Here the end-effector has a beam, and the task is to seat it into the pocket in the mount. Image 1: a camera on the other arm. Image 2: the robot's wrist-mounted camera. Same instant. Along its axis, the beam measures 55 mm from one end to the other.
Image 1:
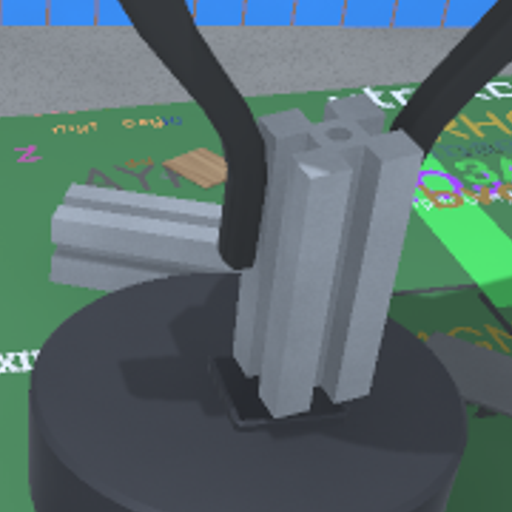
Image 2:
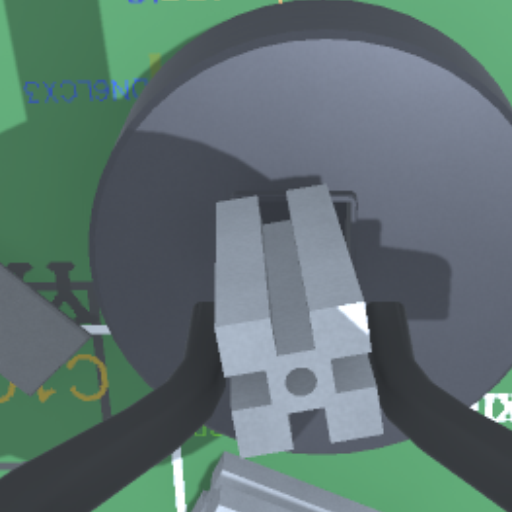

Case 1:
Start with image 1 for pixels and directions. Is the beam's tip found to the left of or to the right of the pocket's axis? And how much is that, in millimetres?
Right, 4 mm
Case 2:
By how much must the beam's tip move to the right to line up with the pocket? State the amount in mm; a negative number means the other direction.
-4
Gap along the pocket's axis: 6 mm
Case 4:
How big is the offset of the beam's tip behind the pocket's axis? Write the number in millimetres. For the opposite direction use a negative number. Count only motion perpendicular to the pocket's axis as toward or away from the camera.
-3
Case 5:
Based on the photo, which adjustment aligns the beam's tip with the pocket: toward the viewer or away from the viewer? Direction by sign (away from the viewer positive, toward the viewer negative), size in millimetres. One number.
3
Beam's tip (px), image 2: (280, 244)
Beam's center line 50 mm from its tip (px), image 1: (334, 160)
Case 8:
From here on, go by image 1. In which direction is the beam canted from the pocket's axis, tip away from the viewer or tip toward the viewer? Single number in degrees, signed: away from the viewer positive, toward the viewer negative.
6
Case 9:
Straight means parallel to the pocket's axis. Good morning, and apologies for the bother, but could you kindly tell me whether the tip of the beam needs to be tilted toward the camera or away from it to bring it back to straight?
Toward
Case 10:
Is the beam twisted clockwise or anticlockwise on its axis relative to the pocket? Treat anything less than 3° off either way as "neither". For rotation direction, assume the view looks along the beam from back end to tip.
Anticlockwise
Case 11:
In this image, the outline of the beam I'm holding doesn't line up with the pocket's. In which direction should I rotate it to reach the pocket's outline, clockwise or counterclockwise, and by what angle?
Clockwise, 9°.
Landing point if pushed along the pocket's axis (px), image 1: (294, 395)
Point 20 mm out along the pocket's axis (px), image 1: (291, 303)
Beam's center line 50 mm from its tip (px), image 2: (298, 365)
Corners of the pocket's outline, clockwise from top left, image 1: (213, 357), (310, 349), (344, 411), (240, 420)
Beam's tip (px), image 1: (298, 374)
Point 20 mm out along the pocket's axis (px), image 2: (293, 303)
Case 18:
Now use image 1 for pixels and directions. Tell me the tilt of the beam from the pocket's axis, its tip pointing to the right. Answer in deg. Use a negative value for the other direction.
1
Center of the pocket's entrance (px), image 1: (276, 383)
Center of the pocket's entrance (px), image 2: (293, 253)
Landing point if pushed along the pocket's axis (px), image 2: (280, 232)
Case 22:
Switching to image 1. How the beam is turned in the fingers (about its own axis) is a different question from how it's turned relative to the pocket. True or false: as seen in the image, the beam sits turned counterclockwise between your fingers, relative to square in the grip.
True
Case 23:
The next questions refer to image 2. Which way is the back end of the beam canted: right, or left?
It's canted right.
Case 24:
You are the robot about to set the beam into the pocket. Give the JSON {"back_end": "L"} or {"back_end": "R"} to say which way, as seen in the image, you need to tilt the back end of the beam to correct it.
{"back_end": "L"}
